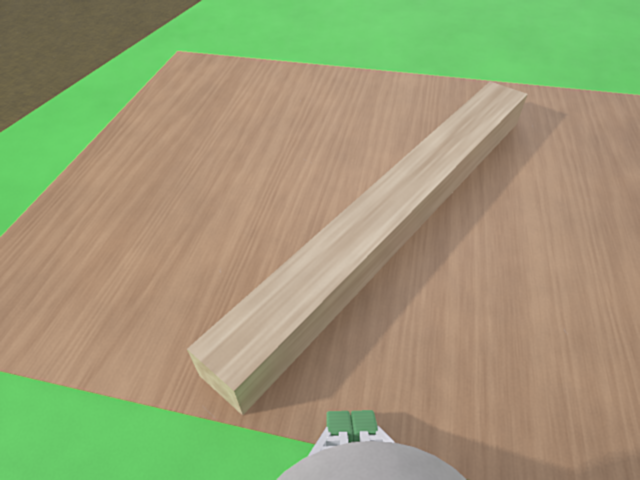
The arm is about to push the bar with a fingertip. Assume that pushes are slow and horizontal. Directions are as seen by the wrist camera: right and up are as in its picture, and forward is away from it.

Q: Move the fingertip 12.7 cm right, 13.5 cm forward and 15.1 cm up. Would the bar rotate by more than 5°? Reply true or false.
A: false

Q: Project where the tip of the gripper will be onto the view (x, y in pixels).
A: [528, 109]
